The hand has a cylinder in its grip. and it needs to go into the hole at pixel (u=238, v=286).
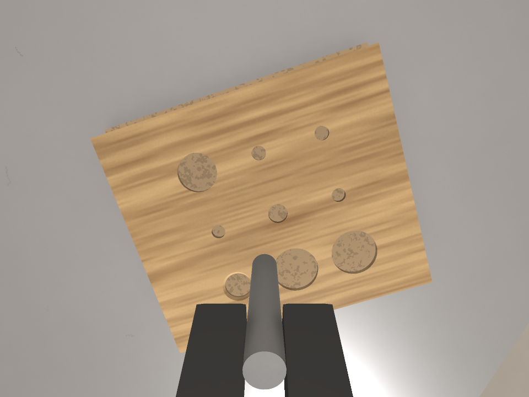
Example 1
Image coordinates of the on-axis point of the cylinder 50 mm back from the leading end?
x=264, y=344
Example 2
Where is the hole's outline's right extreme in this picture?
x=251, y=287
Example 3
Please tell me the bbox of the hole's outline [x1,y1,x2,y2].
[225, 274, 251, 298]
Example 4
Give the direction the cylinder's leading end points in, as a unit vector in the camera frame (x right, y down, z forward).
[0.00, -0.20, 0.98]
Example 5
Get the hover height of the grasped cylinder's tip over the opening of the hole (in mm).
8.3 mm
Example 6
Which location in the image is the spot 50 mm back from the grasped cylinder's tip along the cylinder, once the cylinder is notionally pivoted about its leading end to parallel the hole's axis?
x=264, y=344
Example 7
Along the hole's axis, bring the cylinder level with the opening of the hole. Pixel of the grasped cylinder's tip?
x=264, y=257
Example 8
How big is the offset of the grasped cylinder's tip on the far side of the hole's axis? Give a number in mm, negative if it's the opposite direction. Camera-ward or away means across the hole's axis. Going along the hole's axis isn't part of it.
-14.8
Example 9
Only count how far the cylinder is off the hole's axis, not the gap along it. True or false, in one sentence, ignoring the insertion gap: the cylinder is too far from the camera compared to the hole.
False, it is not too far from the camera.
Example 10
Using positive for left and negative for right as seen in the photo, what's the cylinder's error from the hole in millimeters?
-10.5 mm
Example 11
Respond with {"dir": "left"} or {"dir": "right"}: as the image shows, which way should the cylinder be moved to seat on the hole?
{"dir": "left"}
